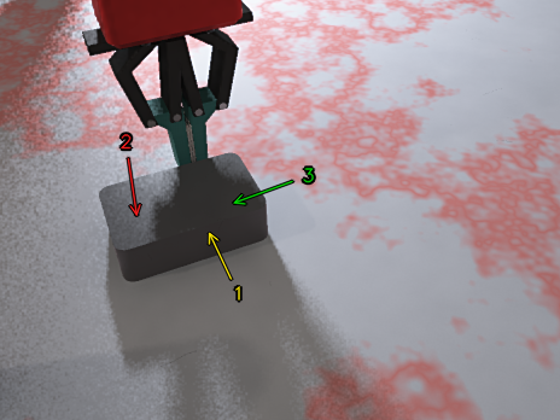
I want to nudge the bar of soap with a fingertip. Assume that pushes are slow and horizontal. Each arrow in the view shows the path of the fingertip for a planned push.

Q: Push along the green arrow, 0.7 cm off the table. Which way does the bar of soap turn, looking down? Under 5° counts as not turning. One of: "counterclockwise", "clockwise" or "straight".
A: straight
